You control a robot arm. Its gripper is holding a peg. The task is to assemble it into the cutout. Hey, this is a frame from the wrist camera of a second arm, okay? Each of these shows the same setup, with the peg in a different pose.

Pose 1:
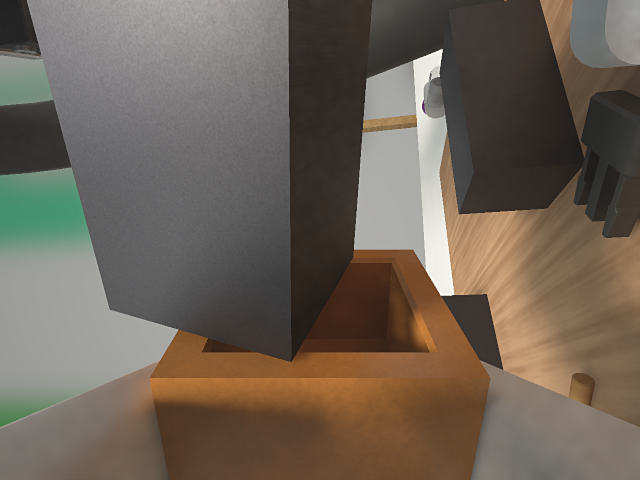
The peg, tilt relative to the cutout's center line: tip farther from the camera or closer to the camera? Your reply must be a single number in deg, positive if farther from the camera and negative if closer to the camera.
6
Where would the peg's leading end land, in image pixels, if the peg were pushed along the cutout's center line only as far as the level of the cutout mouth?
[247, 291]

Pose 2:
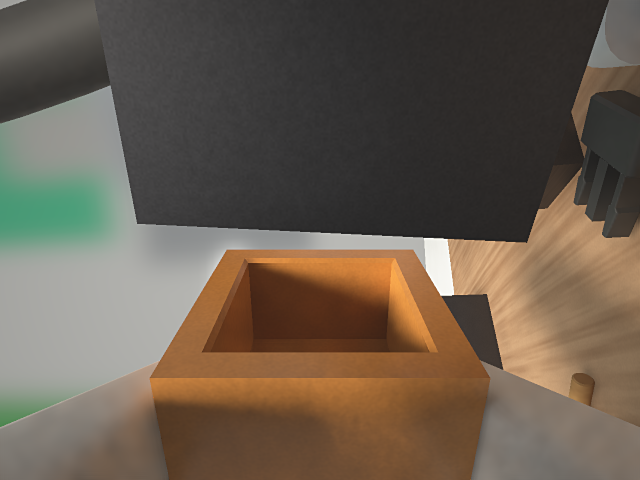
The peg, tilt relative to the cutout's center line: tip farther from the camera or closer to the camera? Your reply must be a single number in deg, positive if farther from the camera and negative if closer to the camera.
7
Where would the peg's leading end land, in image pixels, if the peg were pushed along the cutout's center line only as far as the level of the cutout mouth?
[329, 353]

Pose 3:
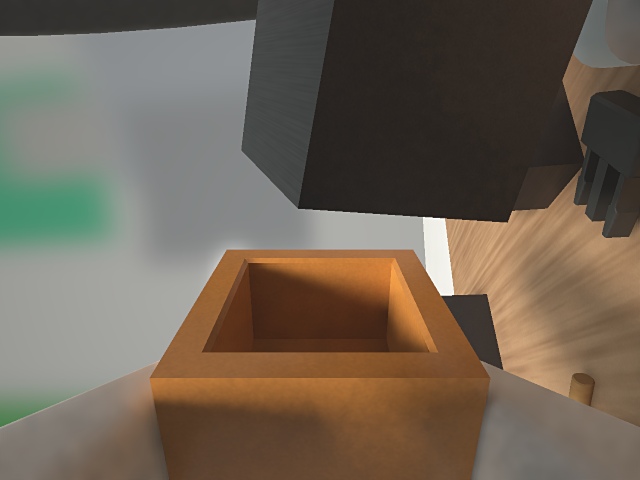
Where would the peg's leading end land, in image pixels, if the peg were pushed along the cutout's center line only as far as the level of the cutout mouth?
[355, 299]

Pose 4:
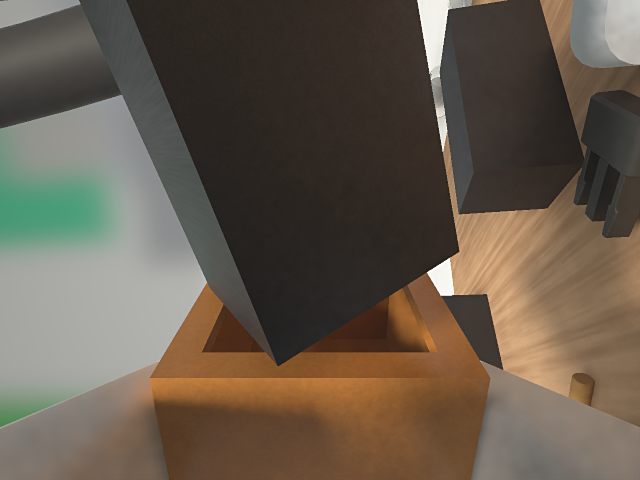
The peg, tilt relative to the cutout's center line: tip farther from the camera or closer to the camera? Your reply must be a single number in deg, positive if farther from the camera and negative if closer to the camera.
1
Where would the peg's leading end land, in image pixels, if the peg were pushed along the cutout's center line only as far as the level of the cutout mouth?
[320, 303]

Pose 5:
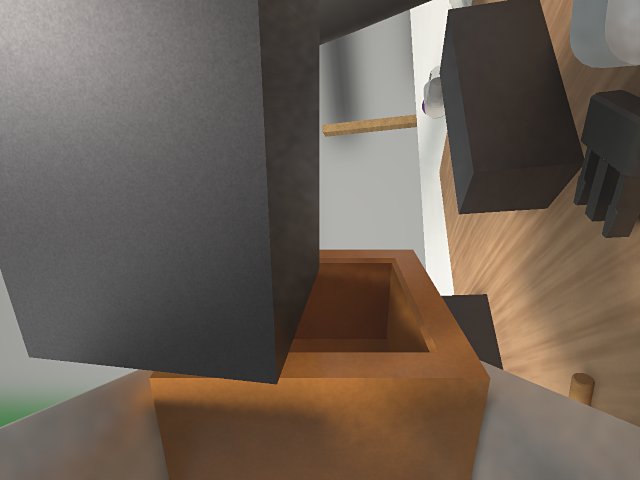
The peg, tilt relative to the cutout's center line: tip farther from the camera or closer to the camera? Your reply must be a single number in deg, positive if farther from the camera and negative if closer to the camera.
0
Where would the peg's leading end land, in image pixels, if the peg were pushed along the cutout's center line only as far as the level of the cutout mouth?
[206, 323]

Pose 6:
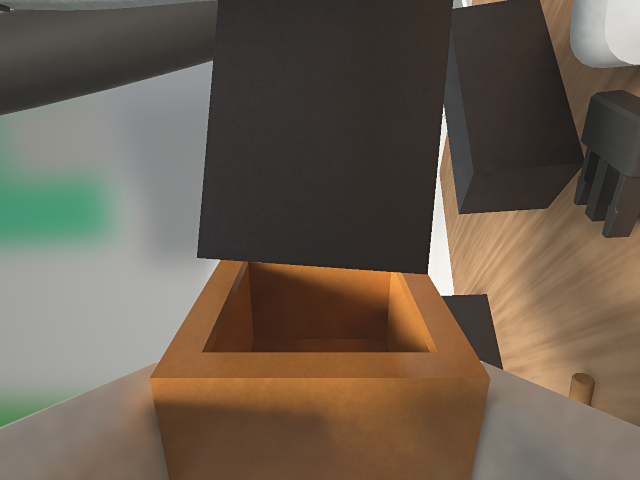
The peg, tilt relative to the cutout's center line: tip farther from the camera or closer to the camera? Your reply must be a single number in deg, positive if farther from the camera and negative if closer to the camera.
-20
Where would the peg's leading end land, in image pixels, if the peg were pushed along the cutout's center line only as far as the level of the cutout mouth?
[303, 295]

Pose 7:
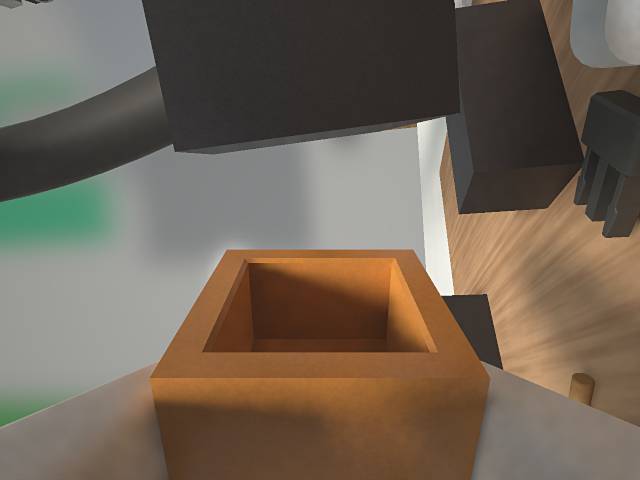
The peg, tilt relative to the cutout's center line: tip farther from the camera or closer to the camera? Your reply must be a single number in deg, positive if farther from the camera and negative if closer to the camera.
-8
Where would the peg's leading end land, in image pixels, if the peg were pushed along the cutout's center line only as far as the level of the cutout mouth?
[309, 303]
